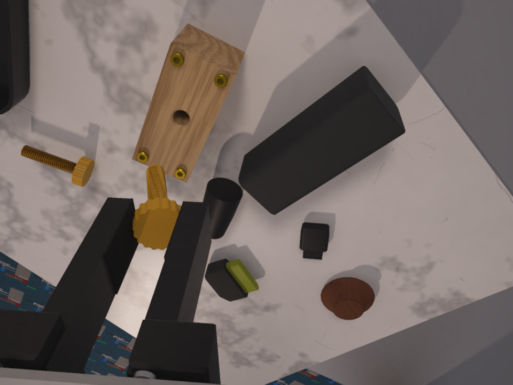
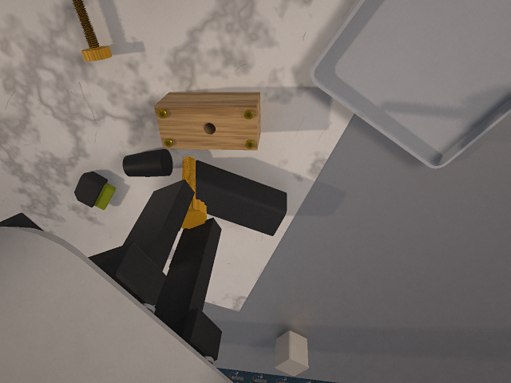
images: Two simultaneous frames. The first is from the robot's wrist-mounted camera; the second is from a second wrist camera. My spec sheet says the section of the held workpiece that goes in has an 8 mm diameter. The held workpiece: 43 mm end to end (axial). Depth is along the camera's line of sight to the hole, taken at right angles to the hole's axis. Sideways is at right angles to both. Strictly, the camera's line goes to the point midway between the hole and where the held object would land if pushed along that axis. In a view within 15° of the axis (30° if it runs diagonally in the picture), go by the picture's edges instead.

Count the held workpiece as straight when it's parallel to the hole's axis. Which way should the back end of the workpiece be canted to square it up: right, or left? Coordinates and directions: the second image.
It should be canted left.
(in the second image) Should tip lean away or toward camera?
away
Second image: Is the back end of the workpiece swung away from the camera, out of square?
Yes
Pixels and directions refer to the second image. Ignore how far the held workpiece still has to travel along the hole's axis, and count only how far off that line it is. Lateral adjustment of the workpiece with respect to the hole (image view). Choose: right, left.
Right
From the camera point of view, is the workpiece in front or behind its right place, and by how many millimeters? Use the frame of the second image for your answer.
Behind, 2.5 mm
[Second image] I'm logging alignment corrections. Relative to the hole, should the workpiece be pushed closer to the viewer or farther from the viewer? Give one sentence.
It should be pushed closer to the viewer.
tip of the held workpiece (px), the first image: (155, 171)
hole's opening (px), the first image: (181, 118)
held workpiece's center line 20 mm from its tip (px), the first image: (157, 195)
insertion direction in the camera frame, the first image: [0.12, -0.59, 0.80]
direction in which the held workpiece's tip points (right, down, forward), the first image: [-0.24, -0.53, 0.82]
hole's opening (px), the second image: (209, 129)
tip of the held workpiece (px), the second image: (189, 160)
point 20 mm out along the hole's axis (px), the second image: (202, 141)
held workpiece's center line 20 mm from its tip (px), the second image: (188, 185)
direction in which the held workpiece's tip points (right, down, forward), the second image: [-0.13, -0.77, 0.62]
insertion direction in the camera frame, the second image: [0.09, -0.57, 0.82]
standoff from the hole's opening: 45.5 mm
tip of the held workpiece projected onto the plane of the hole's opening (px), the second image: (206, 130)
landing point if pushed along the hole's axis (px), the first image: (181, 123)
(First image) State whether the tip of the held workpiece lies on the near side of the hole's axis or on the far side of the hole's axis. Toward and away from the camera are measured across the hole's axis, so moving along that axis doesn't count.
far side
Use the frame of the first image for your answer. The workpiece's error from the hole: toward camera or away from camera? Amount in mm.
Away from camera, 2.5 mm.
